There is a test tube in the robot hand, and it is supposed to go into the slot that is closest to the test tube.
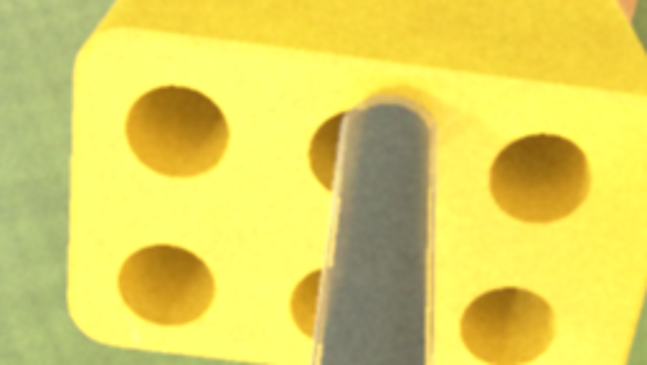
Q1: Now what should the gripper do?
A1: Tilt the test tube's rear end 11.9° closer to the camera, pivoting on its tip. Shift the test tube 4 mm left and 6 mm farther from the camera. Then push it straight in.
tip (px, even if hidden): (389, 129)
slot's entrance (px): (360, 156)
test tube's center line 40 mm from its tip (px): (375, 322)
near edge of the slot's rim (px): (362, 108)
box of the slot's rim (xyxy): [307, 108, 412, 202]
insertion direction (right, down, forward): [0.01, -0.39, 0.92]
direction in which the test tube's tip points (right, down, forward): [0.05, -0.57, 0.82]
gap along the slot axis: 2 mm
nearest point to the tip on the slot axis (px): (359, 160)
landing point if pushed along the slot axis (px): (389, 125)
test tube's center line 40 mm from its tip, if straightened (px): (385, 272)
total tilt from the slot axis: 11.9°
